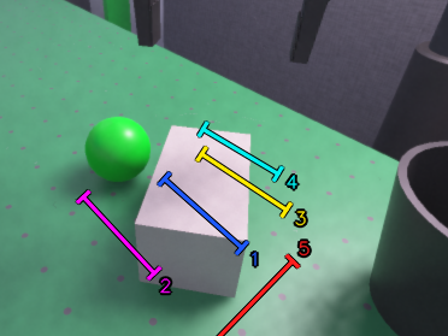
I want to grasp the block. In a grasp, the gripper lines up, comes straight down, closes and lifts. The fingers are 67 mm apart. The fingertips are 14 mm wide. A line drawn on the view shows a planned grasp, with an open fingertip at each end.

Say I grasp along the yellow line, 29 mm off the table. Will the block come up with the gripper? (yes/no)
no
